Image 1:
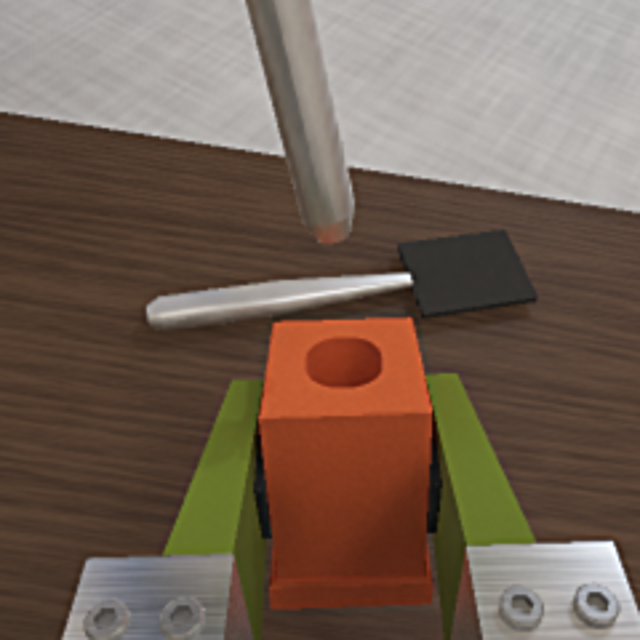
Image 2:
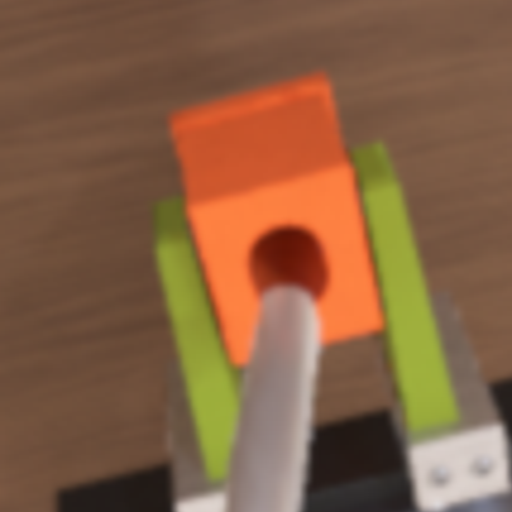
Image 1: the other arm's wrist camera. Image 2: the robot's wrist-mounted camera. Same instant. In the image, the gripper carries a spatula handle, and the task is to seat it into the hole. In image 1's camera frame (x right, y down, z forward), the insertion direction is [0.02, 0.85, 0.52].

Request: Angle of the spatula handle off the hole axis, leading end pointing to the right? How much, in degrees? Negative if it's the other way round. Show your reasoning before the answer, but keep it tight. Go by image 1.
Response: Leading end at (334, 234)
30 mm back along its center line: (285, 28)
If it were straight, that would be at (326, 22)
The difference has a component of 40.7 px to the left
At about 7.5 px/mm, that's 40.7 / 7.5 = 5.4 mm
Its tail end leans asin(5.4 / 30) = 10° that way, so its leading end points to the right
Answer: 10
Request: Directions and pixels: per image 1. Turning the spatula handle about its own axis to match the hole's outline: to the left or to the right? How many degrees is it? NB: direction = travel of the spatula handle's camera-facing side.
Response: right, 2 degrees
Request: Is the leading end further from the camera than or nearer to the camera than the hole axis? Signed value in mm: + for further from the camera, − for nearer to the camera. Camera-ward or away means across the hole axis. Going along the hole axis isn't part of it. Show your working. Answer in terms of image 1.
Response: Image 1: leading end at (334, 234), hole at (344, 361)
Image 2: leading end at (290, 307), hole at (288, 270)
Let g be the gap along the axis, d the offset away from image 1's camera, and s the offset to the right in image 1
s ≈ -0.9 mm
In image 1 it looks 19.9 mm out along the axis: 0.84 g + 0.54 d = 19.9
In image 2 it looks 5.3 mm out along the axis: 0.43 g - 0.9 d - 0.01 s = 5.3
Solving: g = 21.0 mm, d = 4.2 mm
Answer: 4.2
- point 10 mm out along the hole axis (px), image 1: (342, 308)
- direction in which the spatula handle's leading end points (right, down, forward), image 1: [0.20, 0.83, 0.52]
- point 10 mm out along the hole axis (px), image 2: (295, 297)
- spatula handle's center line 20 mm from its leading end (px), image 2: (279, 381)
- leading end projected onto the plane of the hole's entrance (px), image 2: (277, 248)
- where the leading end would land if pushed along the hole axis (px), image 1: (338, 348)
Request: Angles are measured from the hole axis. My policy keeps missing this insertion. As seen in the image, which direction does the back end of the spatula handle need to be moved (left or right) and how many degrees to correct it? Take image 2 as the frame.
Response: Right, 10 degrees
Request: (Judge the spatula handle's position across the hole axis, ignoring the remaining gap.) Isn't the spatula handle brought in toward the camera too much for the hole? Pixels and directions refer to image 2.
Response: Yes
